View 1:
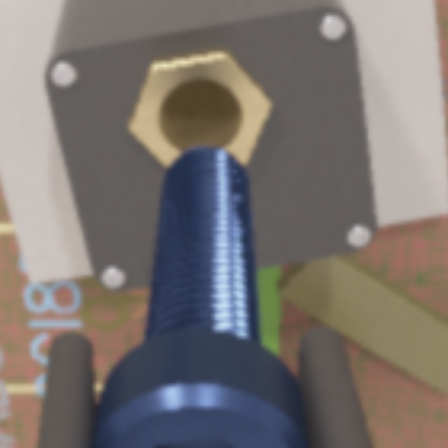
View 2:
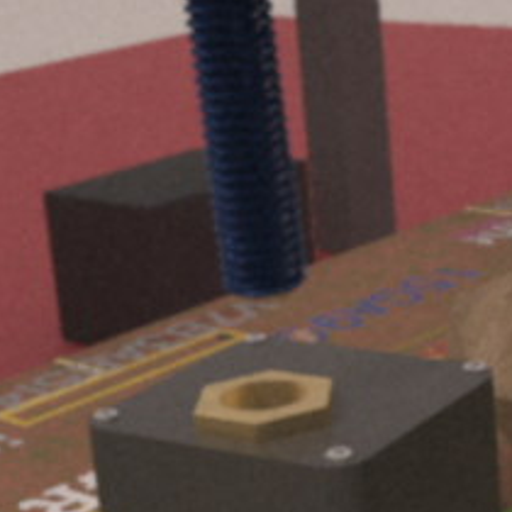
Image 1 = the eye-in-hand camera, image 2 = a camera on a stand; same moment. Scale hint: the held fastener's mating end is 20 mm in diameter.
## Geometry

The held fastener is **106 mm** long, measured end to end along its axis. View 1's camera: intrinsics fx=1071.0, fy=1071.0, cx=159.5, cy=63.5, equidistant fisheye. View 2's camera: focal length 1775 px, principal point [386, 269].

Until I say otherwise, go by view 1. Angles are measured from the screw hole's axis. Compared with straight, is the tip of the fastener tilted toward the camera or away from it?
The tip is tilted 6° away from the camera.

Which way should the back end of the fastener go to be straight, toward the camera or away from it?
Away from the camera, by 6°.

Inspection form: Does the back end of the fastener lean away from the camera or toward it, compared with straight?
The back end leans 6° toward the camera.

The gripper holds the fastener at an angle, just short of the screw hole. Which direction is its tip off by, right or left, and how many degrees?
Right, 2 degrees

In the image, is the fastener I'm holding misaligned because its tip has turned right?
Yes

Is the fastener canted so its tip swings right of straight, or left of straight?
Right

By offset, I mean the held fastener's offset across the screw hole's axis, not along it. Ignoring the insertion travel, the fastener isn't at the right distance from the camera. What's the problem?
It's too far from the camera.

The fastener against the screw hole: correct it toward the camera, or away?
toward the camera
